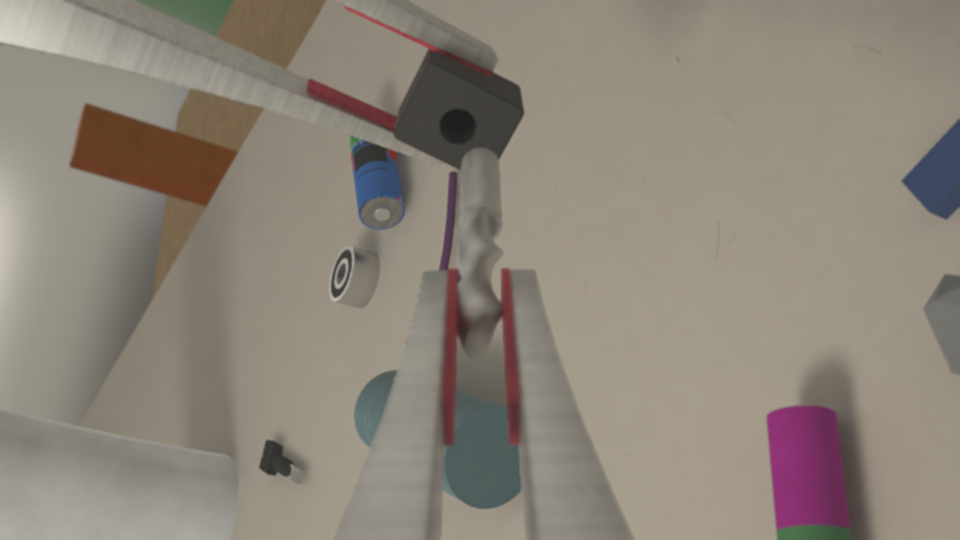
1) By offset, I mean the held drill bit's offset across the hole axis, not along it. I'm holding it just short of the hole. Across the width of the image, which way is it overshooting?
To the right.

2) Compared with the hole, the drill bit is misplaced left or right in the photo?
Right

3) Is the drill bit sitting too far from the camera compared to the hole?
Yes
